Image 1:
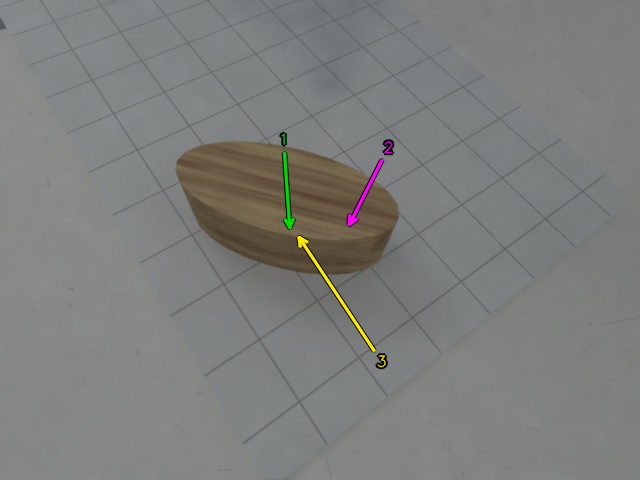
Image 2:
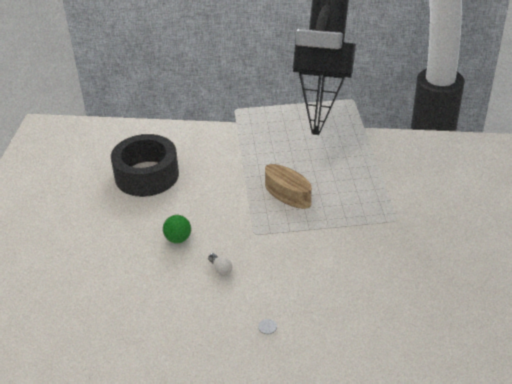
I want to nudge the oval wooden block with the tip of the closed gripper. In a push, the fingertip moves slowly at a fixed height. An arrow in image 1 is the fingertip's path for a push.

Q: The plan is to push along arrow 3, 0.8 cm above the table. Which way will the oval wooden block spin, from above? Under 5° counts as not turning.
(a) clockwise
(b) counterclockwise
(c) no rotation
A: b
